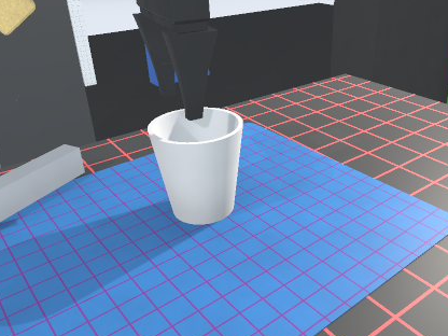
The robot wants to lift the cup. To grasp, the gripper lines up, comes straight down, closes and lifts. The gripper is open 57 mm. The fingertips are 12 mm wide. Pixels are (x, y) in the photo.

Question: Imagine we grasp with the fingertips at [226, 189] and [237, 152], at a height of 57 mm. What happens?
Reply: A finger hits the cup on the way in.
